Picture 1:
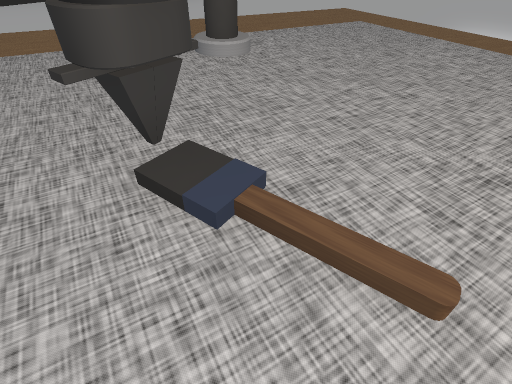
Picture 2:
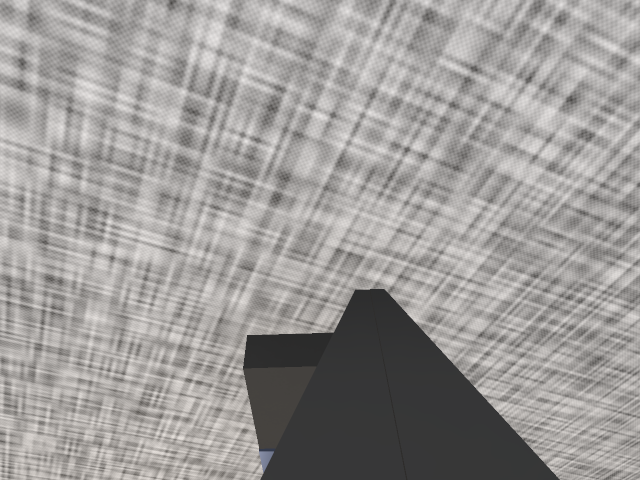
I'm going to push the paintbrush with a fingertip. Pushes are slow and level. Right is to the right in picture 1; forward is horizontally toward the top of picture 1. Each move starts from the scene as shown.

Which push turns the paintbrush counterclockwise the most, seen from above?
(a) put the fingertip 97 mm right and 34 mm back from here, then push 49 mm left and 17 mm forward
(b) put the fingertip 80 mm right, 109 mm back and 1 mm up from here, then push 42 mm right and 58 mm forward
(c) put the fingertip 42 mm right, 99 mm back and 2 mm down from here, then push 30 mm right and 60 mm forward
(b)
